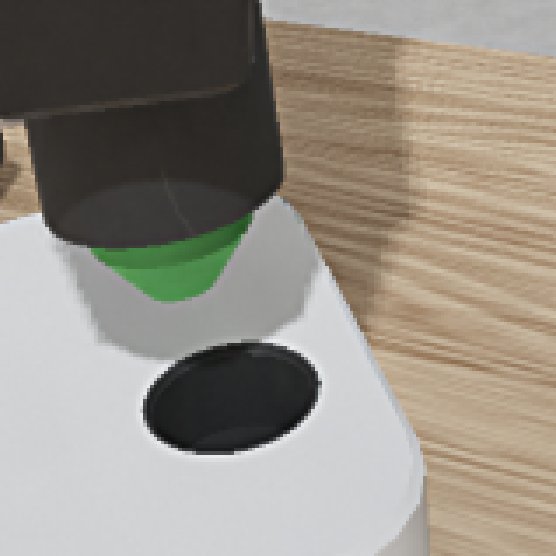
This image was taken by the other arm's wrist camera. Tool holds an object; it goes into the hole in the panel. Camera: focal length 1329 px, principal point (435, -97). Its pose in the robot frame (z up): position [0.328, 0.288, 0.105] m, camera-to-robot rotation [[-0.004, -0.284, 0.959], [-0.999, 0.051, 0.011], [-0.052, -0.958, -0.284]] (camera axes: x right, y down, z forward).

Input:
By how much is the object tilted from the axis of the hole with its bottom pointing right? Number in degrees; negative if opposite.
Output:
2

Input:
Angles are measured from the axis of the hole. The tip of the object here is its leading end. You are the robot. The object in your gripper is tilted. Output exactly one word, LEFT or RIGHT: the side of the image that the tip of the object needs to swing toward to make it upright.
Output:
LEFT

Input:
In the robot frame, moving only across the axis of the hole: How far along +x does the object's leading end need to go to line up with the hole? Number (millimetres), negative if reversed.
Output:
1

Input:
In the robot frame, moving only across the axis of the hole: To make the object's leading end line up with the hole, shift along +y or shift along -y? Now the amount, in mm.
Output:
-y, 3 mm

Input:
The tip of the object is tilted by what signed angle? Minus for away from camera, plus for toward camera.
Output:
+3°

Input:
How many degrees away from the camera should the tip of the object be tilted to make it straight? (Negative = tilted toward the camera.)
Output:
3°

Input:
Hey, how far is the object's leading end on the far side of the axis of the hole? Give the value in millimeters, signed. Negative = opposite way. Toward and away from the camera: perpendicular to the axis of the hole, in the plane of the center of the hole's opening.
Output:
0

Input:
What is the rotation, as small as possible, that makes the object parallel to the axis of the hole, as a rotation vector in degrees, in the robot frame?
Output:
[3, -3, 0]

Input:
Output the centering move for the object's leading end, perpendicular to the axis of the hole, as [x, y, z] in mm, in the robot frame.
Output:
[0.7, -2.8, 0.0]

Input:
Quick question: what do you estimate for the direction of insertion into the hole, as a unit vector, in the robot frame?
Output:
[0.00, 0.00, -1.00]
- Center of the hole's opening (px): (232, 394)
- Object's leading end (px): (181, 282)
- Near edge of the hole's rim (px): (239, 446)
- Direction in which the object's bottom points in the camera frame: [0.11, 0.97, 0.24]
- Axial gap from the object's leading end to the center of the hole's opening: 11 mm
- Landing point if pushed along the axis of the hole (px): (196, 402)
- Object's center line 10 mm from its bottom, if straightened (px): (168, 168)
